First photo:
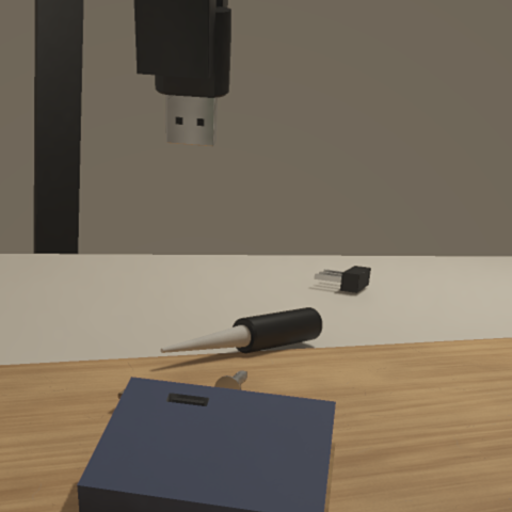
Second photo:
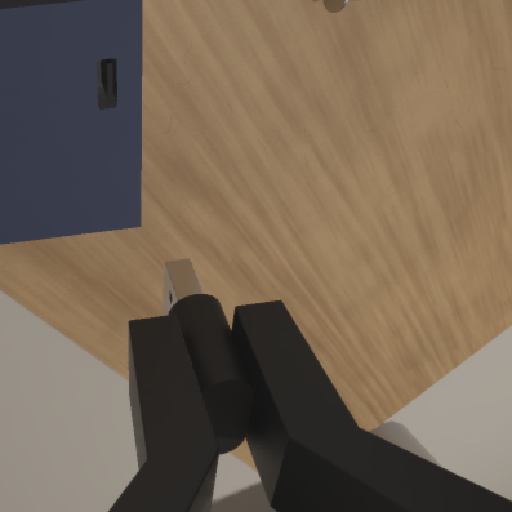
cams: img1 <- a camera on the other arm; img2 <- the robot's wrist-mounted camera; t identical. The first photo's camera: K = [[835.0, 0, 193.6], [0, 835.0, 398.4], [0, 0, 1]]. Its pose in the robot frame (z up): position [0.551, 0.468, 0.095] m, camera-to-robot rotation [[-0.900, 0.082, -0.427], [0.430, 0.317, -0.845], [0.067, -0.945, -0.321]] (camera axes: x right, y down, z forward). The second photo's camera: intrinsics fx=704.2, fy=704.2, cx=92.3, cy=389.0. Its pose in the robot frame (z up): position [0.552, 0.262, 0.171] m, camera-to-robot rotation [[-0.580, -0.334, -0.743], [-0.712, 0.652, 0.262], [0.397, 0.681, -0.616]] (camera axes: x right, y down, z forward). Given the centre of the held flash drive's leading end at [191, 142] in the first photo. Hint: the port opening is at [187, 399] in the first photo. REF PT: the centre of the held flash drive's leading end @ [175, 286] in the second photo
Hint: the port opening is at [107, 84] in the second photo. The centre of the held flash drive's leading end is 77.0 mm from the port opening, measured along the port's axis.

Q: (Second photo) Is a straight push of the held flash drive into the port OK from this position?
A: Yes. It's lined up and straight, so slide it straight in.
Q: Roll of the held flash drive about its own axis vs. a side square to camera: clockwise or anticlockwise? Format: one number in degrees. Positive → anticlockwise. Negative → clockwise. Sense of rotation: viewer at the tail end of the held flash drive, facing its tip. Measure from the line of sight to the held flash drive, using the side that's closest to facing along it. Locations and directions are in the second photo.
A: -17
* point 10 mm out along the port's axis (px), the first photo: [188, 371]
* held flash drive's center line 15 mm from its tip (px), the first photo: [192, 79]
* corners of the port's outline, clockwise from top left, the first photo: [169, 392], [209, 397], [206, 406], [165, 401]
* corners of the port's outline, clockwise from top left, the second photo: [96, 60], [116, 58], [117, 107], [98, 109]
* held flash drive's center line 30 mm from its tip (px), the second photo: [220, 417]
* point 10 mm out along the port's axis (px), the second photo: [113, 104]
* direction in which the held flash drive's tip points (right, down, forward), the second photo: [-0.14, -0.74, 0.65]
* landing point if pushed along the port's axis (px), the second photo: [107, 84]
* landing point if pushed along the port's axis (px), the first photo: [187, 399]
